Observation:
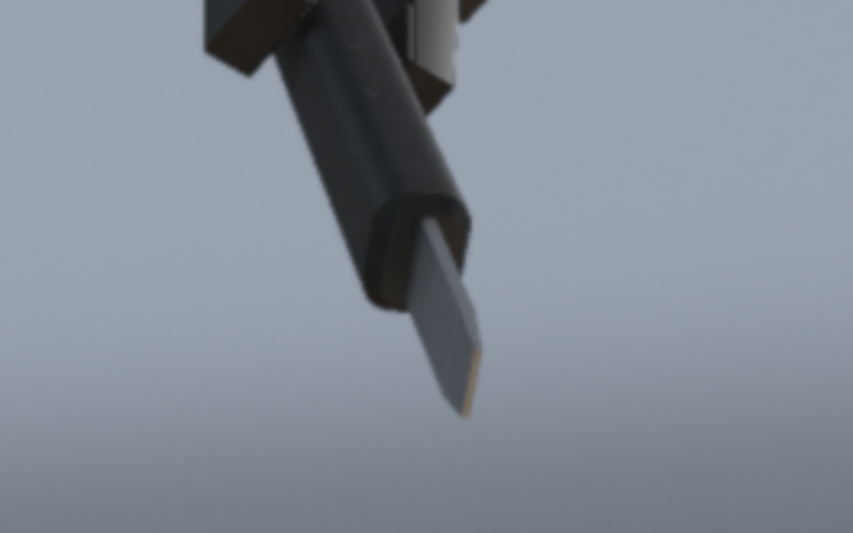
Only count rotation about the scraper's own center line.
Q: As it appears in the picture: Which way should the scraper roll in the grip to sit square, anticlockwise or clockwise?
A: Clockwise
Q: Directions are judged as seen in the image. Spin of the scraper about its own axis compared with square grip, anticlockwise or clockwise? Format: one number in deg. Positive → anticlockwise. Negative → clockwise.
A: 27
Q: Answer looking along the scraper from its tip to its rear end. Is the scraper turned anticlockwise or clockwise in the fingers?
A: Anticlockwise
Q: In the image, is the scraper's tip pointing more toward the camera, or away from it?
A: Toward
